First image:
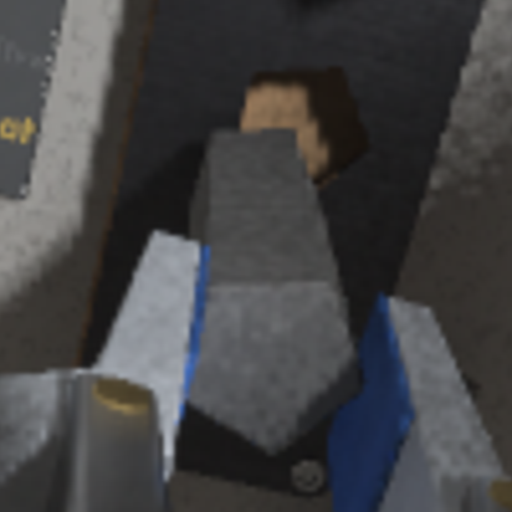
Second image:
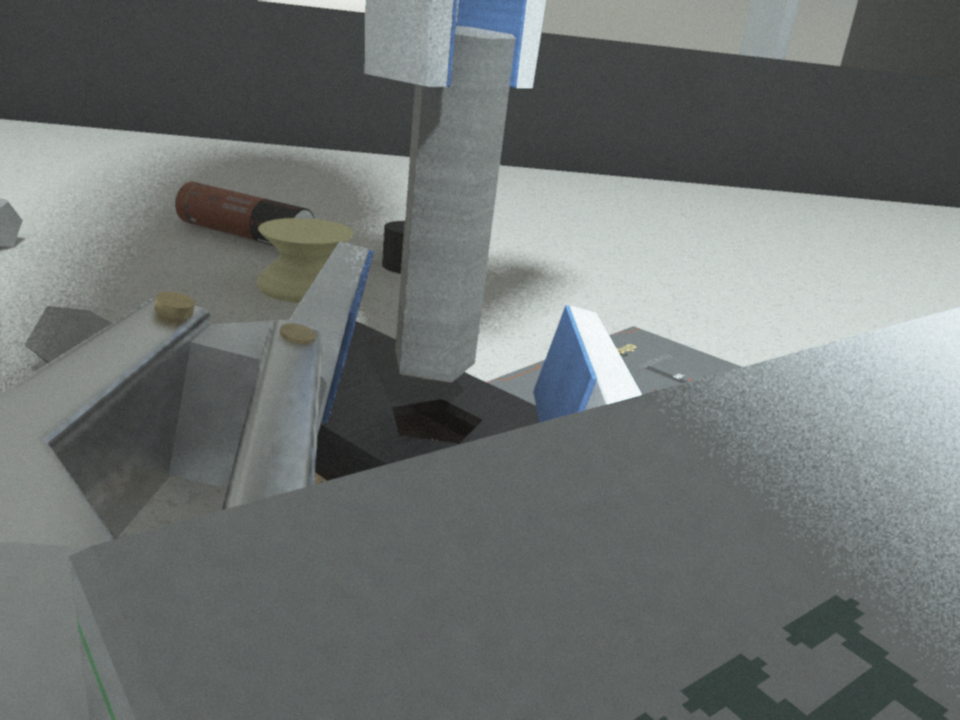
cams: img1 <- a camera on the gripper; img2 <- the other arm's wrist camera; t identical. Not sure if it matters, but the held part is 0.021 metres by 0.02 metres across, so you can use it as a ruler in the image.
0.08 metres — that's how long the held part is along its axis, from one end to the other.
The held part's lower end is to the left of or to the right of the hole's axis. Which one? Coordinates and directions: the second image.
Left
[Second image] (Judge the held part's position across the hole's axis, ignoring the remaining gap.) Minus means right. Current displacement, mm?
2.0 mm
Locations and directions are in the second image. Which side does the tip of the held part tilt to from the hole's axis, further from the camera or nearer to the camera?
Further
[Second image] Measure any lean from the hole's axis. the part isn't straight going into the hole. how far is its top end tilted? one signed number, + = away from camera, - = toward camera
-1.9°
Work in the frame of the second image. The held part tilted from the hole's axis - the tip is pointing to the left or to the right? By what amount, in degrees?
0.5° left
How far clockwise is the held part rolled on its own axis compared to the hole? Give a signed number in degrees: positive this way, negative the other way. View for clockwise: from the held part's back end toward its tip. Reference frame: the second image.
2.0
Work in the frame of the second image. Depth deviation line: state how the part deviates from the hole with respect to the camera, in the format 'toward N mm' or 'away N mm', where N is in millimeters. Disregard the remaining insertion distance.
away 9.9 mm
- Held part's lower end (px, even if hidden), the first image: x=254, y=183
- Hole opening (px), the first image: x=301, y=129
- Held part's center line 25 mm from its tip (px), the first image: x=258, y=226
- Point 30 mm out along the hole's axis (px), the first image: x=307, y=176
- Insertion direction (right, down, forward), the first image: [-0.03, -0.42, 0.91]
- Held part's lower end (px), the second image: x=432, y=365
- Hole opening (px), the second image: x=435, y=420
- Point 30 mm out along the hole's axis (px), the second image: x=445, y=307
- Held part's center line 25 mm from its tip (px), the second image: x=441, y=272
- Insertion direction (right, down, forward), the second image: [-0.10, 0.91, 0.40]
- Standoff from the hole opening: 0.0105 m
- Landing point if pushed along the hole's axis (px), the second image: x=428, y=401
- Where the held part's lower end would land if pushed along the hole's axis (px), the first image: x=254, y=167
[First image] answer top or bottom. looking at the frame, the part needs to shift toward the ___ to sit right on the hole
top
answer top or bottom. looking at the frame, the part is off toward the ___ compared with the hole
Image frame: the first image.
bottom
